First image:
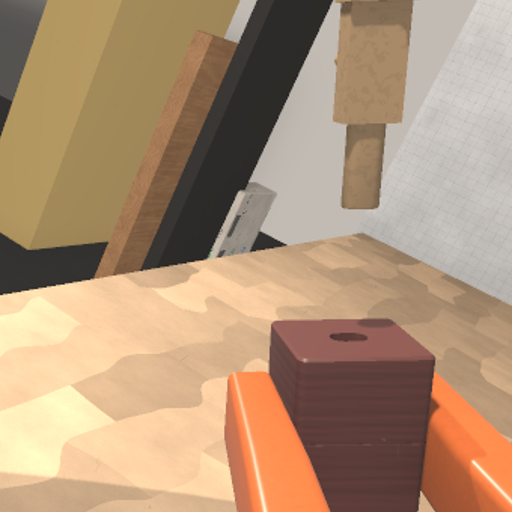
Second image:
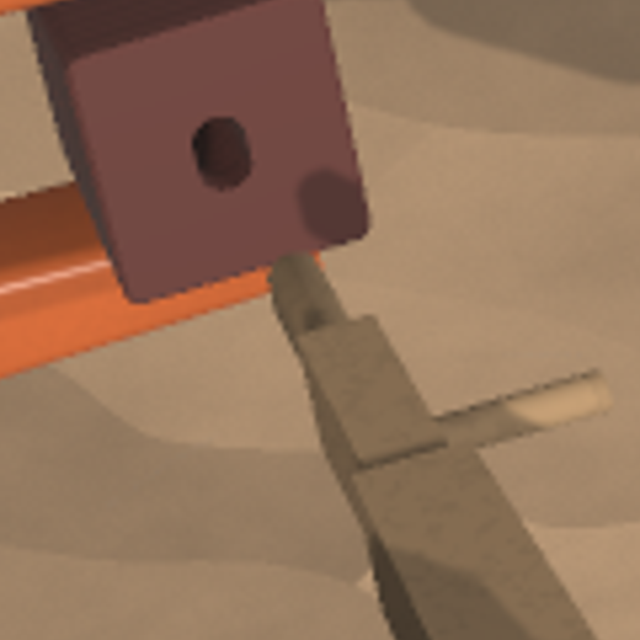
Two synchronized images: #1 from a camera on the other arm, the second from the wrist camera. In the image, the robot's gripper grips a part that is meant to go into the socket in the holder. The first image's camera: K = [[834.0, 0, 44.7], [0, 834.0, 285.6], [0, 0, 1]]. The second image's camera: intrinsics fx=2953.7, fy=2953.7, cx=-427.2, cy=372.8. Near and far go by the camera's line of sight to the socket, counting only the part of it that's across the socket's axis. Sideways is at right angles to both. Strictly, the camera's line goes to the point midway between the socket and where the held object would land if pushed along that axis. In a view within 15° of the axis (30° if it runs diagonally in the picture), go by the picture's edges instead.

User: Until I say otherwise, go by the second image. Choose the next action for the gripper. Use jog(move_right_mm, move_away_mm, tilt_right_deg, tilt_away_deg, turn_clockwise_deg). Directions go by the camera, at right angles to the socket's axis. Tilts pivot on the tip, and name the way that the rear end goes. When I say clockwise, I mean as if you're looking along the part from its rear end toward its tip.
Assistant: jog(-0.1, -0.1, 0, 0, 0)
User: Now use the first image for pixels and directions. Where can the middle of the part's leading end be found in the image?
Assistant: (359, 207)
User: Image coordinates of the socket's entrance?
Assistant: (348, 337)
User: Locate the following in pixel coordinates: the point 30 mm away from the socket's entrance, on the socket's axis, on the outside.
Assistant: (365, 124)
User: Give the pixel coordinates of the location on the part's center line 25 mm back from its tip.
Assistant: (375, 15)
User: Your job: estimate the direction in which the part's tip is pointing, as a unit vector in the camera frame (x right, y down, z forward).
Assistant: [0.03, 0.96, 0.28]
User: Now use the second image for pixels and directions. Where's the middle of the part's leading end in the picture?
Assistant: (296, 287)
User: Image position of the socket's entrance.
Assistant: (222, 153)
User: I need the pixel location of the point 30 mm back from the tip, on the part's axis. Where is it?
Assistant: (443, 561)
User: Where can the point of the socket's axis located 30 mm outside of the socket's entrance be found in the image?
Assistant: (342, 378)
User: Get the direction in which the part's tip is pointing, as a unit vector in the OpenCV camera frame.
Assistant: [-0.03, -0.48, 0.88]
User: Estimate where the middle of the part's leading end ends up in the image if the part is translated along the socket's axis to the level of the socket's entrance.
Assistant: (224, 154)
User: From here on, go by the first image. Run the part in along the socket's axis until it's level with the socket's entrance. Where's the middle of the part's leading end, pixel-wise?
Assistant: (349, 336)
